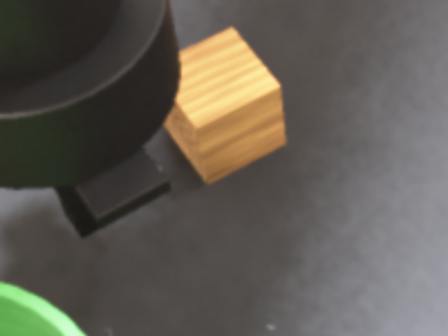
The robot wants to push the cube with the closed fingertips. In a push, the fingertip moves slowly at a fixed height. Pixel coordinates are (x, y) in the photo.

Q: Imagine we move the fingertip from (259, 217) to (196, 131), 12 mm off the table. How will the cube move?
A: It slides, and turns clockwise by about 20° (seen from above).

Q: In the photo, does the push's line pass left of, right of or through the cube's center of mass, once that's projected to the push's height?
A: Left of it

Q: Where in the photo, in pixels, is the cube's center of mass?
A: (219, 106)

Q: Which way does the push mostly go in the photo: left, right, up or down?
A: up
